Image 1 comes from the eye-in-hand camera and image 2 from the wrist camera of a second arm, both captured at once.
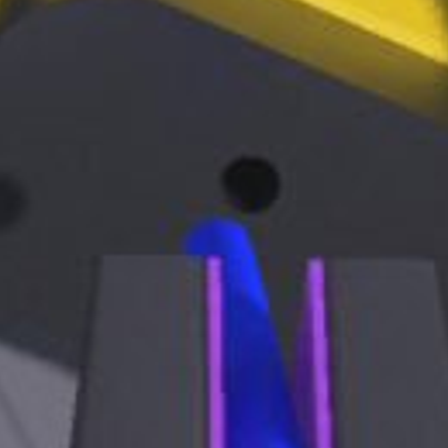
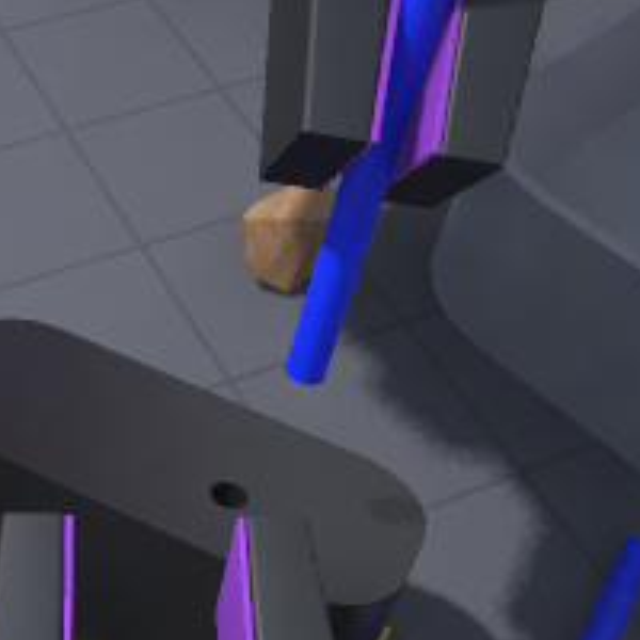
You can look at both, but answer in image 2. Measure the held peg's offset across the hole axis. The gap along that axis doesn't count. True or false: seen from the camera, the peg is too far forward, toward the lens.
True
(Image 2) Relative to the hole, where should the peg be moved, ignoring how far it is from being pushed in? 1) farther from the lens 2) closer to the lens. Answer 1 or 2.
1
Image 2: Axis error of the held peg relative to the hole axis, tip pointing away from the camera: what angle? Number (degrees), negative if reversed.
1
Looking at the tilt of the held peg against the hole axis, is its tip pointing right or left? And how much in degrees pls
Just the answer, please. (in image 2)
right, 1°
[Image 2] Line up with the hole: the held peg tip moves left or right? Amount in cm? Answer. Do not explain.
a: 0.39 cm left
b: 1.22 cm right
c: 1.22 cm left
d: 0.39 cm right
a
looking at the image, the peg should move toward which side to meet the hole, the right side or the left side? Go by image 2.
the left side
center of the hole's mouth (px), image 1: [250, 185]
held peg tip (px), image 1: [216, 249]
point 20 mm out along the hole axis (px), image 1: [265, 266]
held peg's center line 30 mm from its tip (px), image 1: [253, 411]
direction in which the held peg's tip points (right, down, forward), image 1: [-0.02, -0.26, 0.97]
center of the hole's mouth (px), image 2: [229, 495]
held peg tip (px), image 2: [305, 372]
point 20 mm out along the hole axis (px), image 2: [269, 368]
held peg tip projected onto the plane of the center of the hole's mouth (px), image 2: [257, 509]
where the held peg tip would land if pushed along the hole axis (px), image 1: [206, 163]
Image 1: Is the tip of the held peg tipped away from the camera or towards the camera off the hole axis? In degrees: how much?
0°
